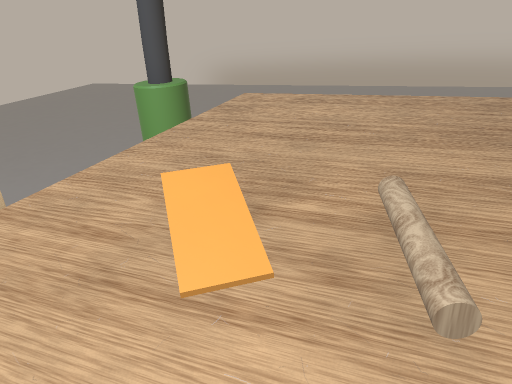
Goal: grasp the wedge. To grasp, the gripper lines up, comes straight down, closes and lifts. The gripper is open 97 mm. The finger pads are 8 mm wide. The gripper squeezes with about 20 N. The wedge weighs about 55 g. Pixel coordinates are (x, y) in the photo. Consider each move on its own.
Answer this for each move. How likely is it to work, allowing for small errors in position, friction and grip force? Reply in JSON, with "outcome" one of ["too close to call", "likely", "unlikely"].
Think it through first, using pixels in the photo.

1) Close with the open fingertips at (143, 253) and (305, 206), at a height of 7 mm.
Way in: clear.
The fingers overlap it by 9 mm from their tips.
Width at the pads: 43 mm
Once gripped, the pads press on it head-on.
Weight: about 55 g
Center of mass: (207, 215), 16 mm horizontally from the middle of where it's gripped
The pads can hold that.
Answer: {"outcome": "likely"}

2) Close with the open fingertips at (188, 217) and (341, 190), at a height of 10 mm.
Way in: a finger hits the wedge at (182, 198).
Answer: {"outcome": "unlikely"}
